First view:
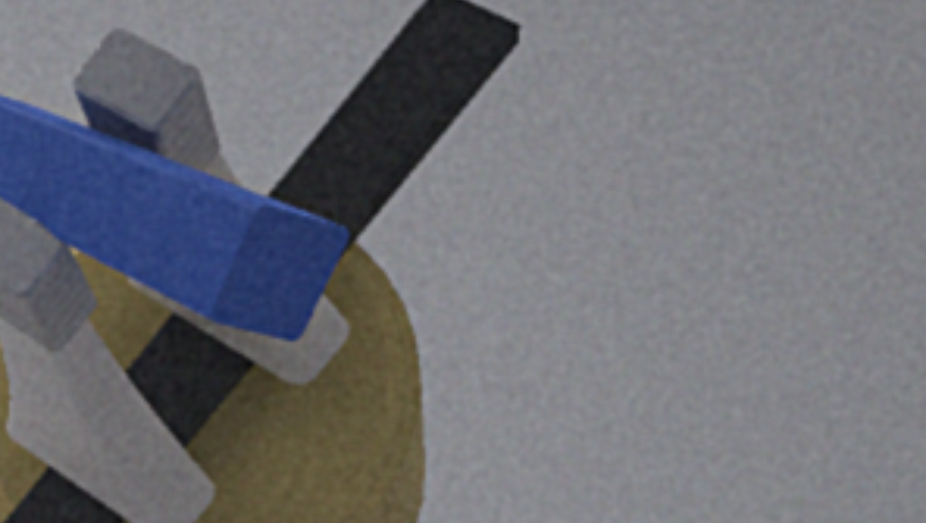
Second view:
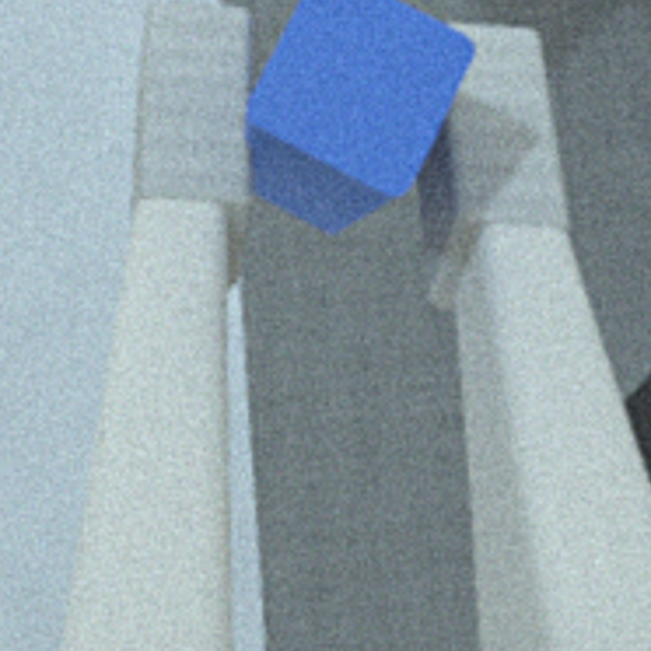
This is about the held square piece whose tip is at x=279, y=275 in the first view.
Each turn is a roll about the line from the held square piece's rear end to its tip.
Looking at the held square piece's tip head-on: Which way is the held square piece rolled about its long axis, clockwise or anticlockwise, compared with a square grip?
Anticlockwise
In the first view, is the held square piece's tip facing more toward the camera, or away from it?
Toward
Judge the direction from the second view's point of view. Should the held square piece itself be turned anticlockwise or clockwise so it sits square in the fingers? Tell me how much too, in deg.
Anticlockwise, 24.2 deg
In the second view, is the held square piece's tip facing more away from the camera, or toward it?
Away
